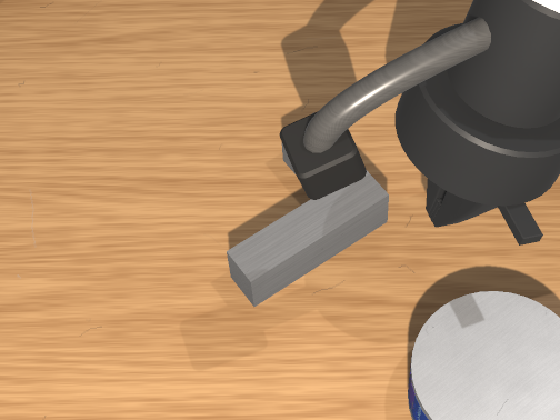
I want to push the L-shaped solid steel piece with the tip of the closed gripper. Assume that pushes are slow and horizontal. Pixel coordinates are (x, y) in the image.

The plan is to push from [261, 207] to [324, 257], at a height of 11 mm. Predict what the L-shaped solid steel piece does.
It slides, and turns counterclockwise by about 45° (seen from above).
